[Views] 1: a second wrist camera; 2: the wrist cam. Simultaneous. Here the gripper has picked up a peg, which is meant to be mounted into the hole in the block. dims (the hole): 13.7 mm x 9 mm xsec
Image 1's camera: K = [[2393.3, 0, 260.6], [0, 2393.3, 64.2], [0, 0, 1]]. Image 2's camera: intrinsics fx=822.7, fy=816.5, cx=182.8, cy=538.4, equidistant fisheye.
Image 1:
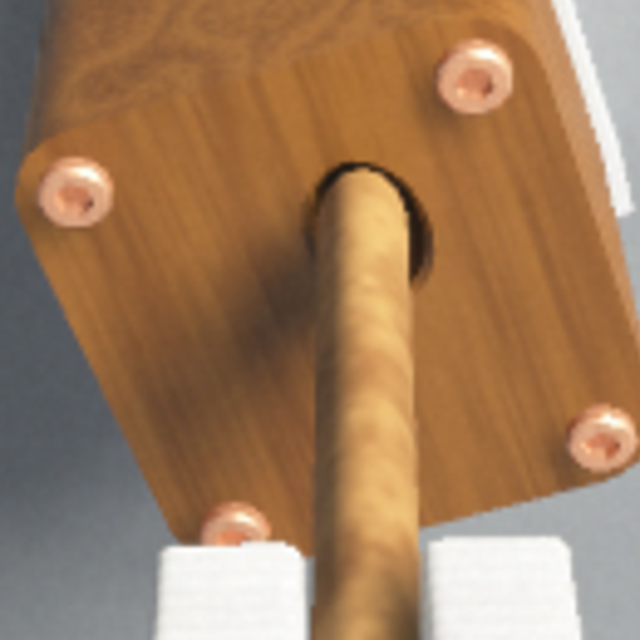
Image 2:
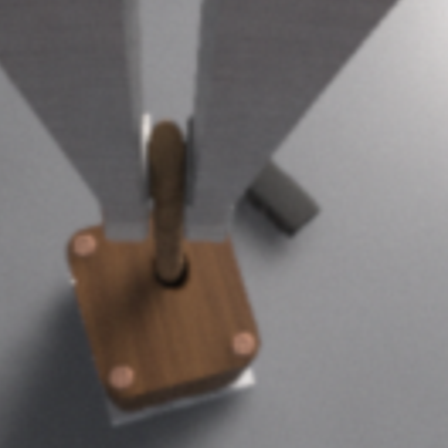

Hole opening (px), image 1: (368, 235)
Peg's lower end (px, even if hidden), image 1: (362, 227)
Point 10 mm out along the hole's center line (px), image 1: (372, 307)
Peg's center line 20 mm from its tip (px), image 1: (364, 382)
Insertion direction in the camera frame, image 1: [0.01, -0.51, 0.86]
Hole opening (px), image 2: (170, 267)
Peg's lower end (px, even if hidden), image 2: (169, 260)
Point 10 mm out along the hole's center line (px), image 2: (171, 256)
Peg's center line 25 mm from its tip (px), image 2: (168, 232)
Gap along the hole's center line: 1 mm
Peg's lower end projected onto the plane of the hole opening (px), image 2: (168, 261)
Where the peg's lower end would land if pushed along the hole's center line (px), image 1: (362, 219)
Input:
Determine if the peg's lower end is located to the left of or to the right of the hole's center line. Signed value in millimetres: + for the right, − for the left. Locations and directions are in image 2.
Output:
-1
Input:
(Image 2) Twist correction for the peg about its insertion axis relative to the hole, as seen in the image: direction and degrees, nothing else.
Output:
counterclockwise 17°
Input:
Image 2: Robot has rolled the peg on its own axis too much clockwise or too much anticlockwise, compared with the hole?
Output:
clockwise
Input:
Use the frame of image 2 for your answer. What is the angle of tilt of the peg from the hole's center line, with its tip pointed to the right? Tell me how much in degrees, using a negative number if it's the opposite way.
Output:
+1
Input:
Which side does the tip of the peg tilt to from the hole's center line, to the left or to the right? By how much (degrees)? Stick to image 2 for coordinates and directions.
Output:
Right, 1 degree
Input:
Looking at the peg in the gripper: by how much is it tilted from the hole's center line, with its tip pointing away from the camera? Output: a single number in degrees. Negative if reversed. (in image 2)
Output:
+1
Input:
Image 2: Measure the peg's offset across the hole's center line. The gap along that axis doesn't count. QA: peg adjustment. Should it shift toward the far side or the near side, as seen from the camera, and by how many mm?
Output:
Near side, 2 mm
